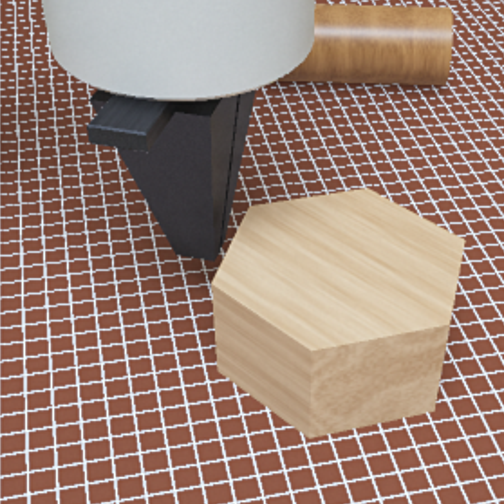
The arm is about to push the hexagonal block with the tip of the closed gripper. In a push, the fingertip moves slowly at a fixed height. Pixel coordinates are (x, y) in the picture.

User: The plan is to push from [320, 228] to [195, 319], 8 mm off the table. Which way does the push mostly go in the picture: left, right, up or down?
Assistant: left

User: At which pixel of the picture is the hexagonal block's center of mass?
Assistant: [339, 306]

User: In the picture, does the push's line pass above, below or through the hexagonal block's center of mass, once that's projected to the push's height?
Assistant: Above it

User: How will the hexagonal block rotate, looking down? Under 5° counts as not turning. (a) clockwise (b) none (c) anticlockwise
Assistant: c
